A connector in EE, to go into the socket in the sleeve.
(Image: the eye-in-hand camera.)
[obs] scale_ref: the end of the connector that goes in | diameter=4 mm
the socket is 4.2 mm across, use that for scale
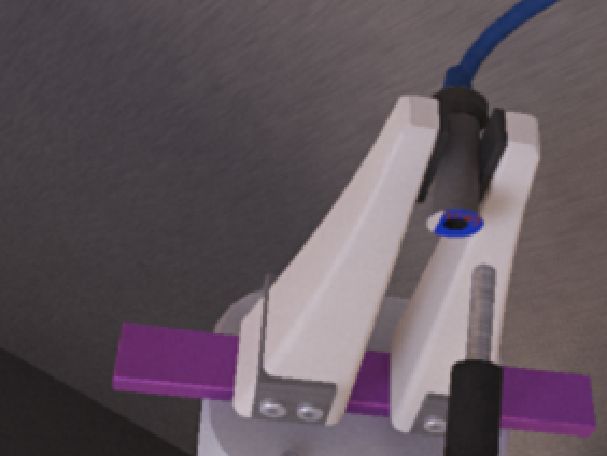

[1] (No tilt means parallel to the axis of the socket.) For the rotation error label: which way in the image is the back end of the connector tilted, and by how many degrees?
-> Left, 4°
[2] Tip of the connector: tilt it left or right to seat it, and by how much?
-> Left by 4°
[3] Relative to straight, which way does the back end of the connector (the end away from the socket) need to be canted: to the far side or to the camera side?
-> Far side
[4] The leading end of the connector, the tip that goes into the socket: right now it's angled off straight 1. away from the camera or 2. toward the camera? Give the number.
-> 1
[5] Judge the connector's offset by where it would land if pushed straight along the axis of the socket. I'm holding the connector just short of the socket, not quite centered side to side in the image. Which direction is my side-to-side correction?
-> Leftward.
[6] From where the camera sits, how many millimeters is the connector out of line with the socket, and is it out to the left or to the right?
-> 4.8 mm, to the right
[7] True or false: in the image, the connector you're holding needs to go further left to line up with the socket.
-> True
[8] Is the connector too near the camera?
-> No
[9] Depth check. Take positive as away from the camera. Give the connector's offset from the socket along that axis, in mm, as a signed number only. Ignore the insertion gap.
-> +2.8
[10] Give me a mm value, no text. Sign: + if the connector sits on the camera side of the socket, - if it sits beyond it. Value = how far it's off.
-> -2.8
